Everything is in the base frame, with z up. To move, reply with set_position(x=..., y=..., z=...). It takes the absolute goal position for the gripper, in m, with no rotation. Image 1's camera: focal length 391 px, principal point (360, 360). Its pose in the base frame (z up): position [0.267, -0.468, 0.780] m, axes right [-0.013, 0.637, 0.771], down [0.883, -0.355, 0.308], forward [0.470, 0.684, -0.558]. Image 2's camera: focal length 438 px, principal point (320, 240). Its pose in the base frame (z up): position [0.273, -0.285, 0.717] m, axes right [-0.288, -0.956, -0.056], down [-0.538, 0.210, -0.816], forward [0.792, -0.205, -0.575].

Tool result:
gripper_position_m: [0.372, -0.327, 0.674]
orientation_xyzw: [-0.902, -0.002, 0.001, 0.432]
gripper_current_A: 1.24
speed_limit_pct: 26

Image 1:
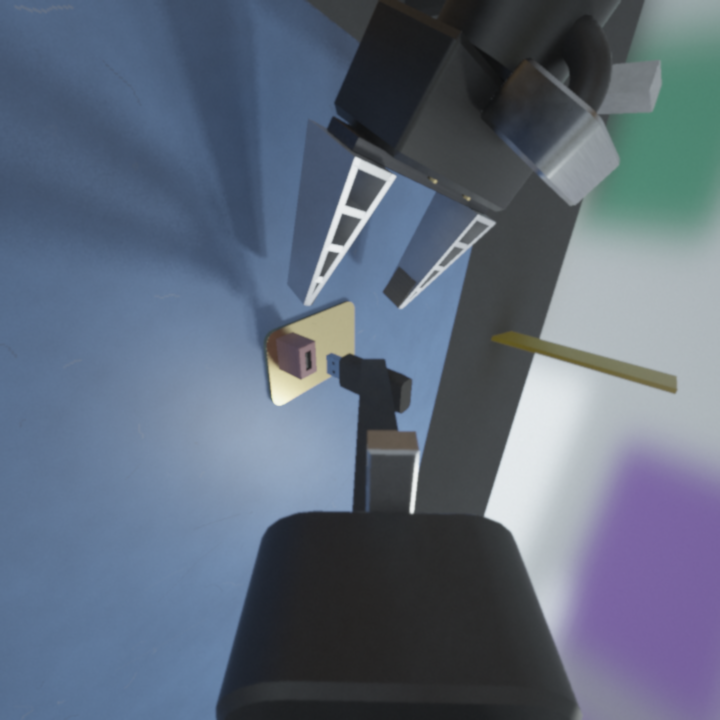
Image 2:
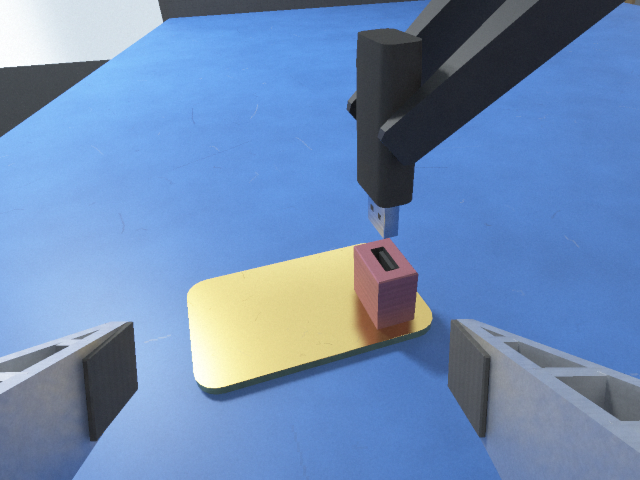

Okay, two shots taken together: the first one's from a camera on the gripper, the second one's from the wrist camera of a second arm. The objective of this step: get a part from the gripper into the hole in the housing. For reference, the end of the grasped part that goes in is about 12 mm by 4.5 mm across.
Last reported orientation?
[-0.902, -0.002, 0.001, 0.432]
